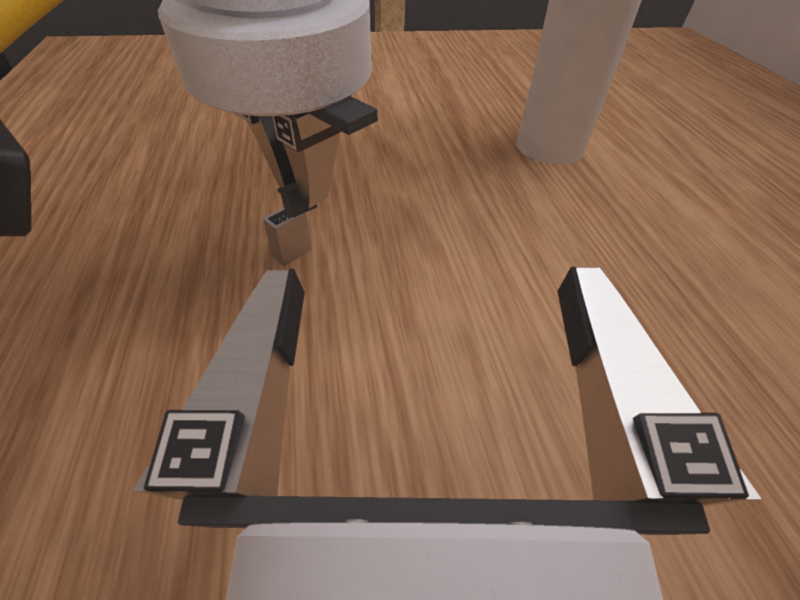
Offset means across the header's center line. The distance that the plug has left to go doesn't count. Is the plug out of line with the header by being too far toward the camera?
Yes
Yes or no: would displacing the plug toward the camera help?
No
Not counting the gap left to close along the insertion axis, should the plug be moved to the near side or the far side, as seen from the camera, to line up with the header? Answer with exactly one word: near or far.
far
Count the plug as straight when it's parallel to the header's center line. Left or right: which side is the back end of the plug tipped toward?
Left
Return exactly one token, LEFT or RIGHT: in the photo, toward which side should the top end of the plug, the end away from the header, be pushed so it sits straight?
RIGHT
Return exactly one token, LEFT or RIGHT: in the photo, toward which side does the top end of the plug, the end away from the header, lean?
LEFT
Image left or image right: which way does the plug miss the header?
Image right
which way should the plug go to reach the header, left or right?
left
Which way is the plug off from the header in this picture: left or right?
right
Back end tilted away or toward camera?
away
